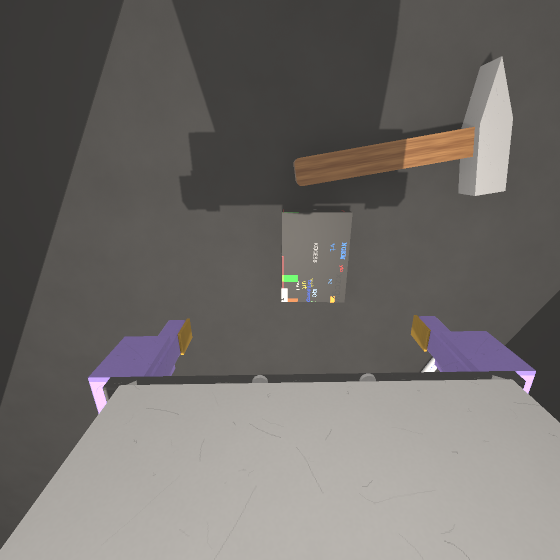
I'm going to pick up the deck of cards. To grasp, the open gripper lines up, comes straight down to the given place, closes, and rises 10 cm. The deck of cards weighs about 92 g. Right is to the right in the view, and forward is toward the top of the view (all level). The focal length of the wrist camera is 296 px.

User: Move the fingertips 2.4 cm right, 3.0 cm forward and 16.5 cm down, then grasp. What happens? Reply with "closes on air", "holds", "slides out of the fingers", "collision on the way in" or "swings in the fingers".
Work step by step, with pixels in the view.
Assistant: Open fingertips: [258, 215] and [370, 213]
Their height above the table: 0.8 cm
Way in: clear.
The fingers overlap it by 1.0 cm from their tips.
Width at the pads: 6.5 cm
Once gripped, the pads press on it head-on.
Weight: about 92 g
Center of mass: [314, 257], 4.4 cm horizontally from the middle of where it's gripped
The pads can hold that.
Answer: holds

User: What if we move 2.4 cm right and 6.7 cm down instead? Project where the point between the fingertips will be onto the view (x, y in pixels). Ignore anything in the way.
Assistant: [328, 278]

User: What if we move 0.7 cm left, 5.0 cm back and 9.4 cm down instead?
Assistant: [284, 322]
